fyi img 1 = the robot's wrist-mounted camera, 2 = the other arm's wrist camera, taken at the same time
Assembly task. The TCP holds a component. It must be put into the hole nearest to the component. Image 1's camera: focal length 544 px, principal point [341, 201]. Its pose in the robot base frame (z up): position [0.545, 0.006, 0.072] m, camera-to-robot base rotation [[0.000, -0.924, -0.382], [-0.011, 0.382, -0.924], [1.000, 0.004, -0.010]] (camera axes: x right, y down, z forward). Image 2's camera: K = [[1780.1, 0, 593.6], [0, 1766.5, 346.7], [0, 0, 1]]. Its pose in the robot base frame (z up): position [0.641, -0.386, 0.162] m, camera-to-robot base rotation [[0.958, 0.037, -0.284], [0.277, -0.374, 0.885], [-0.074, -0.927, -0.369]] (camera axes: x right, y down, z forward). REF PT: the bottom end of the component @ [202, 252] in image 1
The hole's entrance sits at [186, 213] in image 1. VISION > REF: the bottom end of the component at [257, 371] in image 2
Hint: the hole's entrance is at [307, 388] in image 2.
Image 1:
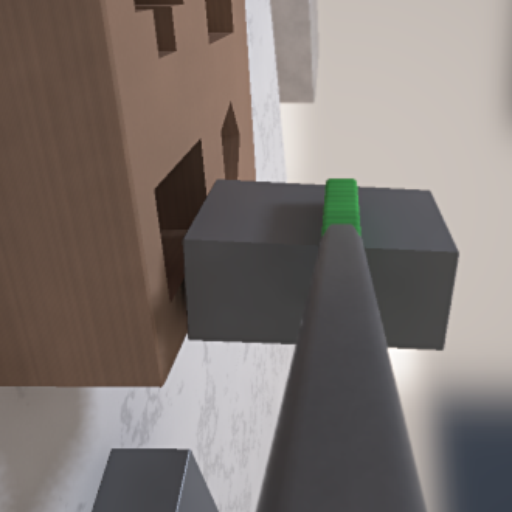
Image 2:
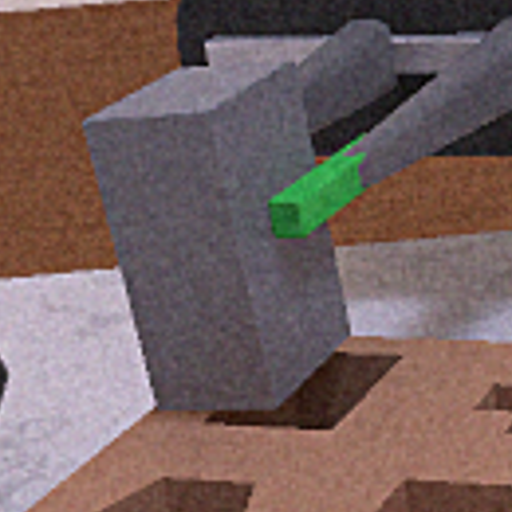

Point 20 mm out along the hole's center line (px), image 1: [274, 213]
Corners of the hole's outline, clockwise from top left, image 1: [200, 137], [210, 229], [170, 303], [153, 189]
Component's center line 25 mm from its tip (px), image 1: [309, 257]
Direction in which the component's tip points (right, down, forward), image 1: [-1.00, -0.05, -0.04]
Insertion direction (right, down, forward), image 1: [-1.00, 0.00, 0.01]
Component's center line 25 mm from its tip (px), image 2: [229, 249]
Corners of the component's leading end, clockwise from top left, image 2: [157, 411], [241, 337], [351, 334], [276, 410]
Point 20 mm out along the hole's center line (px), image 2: [292, 289]
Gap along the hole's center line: 2.8 mm
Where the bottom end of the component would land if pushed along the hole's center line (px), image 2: [260, 385]
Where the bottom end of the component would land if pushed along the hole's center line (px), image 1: [191, 252]
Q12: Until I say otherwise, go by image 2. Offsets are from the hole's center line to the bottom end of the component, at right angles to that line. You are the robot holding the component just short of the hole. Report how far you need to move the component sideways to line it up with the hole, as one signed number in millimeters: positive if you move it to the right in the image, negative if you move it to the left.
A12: +8.6 mm
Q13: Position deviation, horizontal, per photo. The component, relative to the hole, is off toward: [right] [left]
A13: Left
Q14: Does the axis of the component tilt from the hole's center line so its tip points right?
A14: Yes
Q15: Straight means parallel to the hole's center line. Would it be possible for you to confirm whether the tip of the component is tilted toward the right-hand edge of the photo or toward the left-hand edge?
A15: It is tilted toward the right-hand edge.
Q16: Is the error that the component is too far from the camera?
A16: Yes
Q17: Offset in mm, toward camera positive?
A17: -5.0 mm
